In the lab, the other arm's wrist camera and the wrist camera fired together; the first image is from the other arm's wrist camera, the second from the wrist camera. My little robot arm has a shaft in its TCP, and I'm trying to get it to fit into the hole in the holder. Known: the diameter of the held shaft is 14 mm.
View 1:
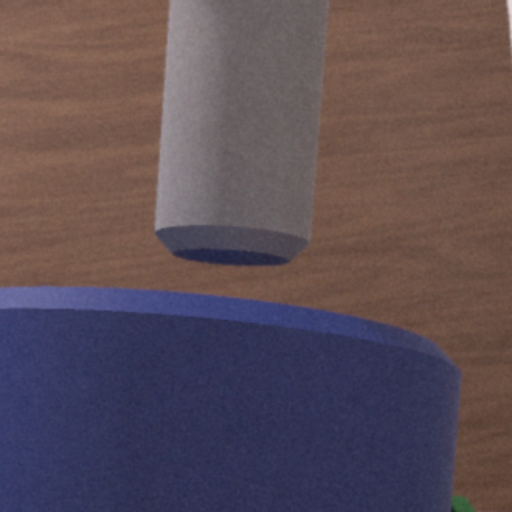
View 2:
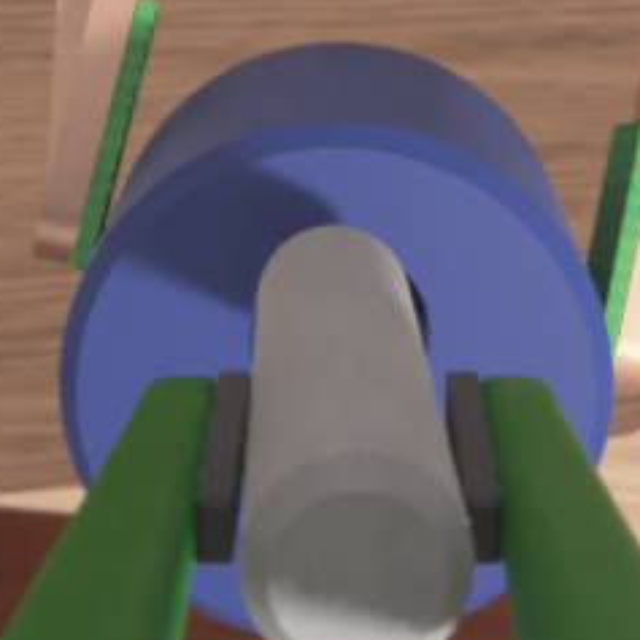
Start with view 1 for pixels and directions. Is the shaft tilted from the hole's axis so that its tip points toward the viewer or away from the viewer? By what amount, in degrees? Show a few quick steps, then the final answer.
Tip at (230, 258)
20 mm back along its center line: (247, 30)
If it were straight, that would be at (248, 38)
The difference has a component of 8.8 px toward the viewer
At about 5.02 px/mm, that's 8.8 / 5.02 = 1.8 mm
Its back end leans asin(1.8 / 20) = 5° that way, so its tip points away from the viewer
Answer: Away, 5°
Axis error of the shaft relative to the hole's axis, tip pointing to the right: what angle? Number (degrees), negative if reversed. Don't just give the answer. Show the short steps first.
Tip at (230, 258)
20 mm back along its center line: (247, 30)
If it were straight, that would be at (248, 38)
The difference has a component of 2.5 px to the left
At about 11.15 px/mm, that's 2.5 / 11.15 = 0.2 mm
Its back end leans asin(0.2 / 20) = 1° that way, so its tip points to the right
Answer: +1
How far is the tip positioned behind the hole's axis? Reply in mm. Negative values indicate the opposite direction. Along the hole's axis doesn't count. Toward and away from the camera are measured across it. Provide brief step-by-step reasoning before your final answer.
View 1: tip at (230, 258), hole at (201, 330)
View 2: tip at (332, 294), hole at (338, 332)
Let g be the gap along the axis, d the offset away from view 1's camera, and s the offset to the right in view 1
s ≈ 2.2 mm
In view 1 it looks 6.7 mm out along the axis: 0.99 g - 0.15 d = 6.7
In view 2 it looks -3.5 mm out along the axis: 0.38 g + 0.89 d - 0.24 s = -3.5
Solving: g = 5.9 mm, d = -5.9 mm
Answer: -5.9
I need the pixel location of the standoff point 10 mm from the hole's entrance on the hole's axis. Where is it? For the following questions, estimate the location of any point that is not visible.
(209, 227)
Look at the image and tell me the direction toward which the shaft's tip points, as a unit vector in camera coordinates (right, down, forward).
[-0.07, 0.99, 0.08]
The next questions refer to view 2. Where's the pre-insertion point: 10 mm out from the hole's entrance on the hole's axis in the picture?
(338, 374)
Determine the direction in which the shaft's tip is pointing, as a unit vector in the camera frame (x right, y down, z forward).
[-0.04, -0.10, 0.99]
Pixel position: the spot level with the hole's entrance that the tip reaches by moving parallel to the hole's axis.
(333, 272)
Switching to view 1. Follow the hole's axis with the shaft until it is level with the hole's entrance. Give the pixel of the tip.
(225, 322)
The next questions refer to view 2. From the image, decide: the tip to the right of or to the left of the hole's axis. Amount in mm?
Left, 0.6 mm
